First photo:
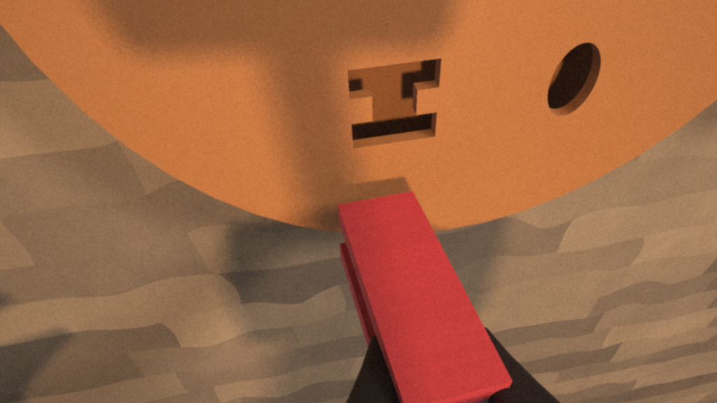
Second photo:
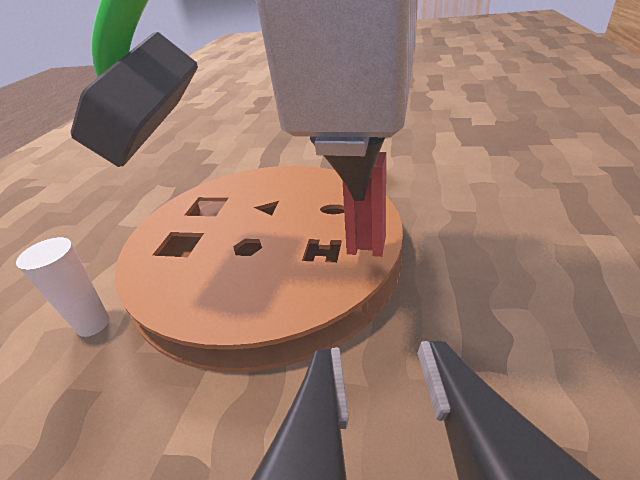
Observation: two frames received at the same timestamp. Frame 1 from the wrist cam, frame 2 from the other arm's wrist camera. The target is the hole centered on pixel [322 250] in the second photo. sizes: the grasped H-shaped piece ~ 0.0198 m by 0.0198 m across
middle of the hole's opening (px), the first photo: (394, 106)
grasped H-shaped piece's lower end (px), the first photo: (375, 225)
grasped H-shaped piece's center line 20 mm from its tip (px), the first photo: (398, 283)
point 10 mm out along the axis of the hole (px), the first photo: (404, 128)
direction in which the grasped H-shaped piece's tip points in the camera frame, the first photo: [-0.25, -0.66, 0.70]
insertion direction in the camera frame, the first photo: [-0.17, -0.68, 0.71]
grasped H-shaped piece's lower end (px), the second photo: (366, 245)
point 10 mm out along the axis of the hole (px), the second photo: (320, 237)
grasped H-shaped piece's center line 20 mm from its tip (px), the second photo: (365, 215)
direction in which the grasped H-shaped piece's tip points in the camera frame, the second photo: [0.08, 0.84, 0.54]
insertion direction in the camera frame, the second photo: [0.10, 0.79, 0.61]
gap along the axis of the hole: 11.6 mm
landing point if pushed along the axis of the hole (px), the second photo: (367, 260)
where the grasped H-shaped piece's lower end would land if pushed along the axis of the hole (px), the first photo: (367, 196)

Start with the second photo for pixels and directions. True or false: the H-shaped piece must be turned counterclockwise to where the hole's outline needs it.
True

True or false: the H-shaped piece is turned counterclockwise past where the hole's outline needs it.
False

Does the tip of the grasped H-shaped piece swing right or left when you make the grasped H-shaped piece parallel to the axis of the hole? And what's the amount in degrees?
1 deg right

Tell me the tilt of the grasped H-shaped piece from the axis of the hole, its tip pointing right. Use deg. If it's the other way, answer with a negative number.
-1

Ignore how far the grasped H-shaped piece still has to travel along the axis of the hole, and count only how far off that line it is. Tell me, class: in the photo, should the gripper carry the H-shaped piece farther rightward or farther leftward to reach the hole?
It should carry it farther leftward.

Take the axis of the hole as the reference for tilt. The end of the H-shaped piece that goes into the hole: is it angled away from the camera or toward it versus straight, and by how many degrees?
Toward the camera, 5°

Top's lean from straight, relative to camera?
5° away from the camera.

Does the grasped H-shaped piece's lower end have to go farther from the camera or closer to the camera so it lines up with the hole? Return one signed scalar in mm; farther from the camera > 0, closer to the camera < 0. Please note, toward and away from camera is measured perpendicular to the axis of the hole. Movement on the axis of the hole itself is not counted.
13.0
